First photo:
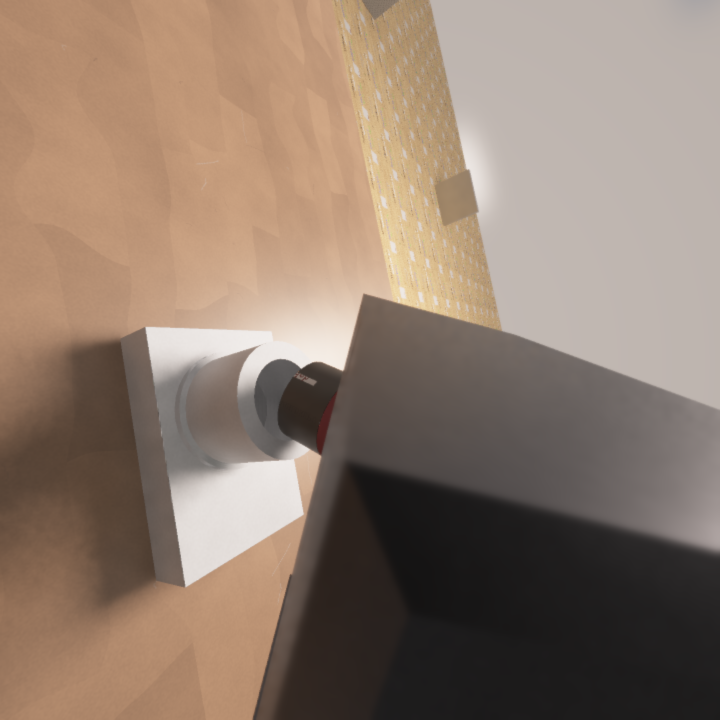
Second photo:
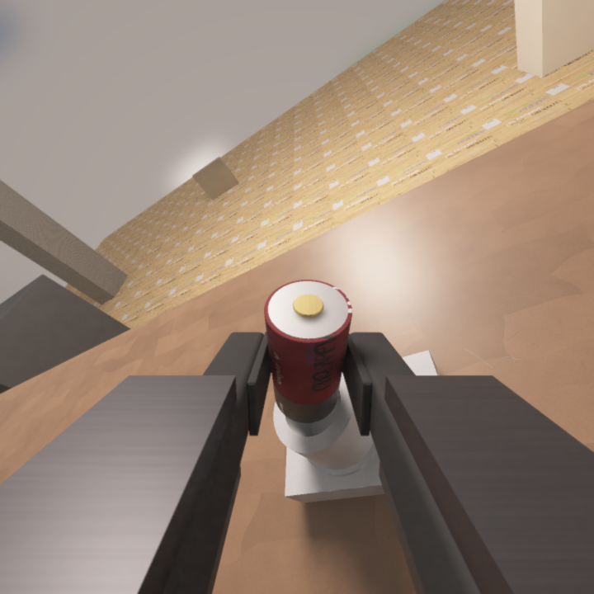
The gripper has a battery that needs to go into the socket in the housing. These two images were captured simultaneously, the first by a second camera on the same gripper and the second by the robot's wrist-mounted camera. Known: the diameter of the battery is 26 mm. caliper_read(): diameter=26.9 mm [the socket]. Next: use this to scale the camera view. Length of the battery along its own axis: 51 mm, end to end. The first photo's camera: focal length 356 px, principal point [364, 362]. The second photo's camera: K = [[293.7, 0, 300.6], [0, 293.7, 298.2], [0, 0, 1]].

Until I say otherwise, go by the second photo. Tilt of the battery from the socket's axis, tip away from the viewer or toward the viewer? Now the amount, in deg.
21 deg away
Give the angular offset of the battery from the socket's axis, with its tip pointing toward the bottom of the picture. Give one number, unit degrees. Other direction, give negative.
22
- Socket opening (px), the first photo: [287, 398]
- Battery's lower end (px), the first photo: [306, 398]
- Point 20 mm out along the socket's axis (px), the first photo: [335, 389]
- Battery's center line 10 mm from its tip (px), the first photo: [330, 410]
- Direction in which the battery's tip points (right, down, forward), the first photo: [-0.83, -0.33, 0.45]
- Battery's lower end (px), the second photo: [306, 392]
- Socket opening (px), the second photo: [311, 403]
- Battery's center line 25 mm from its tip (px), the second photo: [306, 356]
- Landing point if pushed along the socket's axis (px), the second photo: [313, 398]
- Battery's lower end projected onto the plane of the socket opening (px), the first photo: [291, 401]
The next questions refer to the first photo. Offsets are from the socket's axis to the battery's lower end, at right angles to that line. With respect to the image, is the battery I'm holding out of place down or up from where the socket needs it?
down
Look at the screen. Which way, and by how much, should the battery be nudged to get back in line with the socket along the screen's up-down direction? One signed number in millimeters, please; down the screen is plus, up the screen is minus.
-1.1 mm
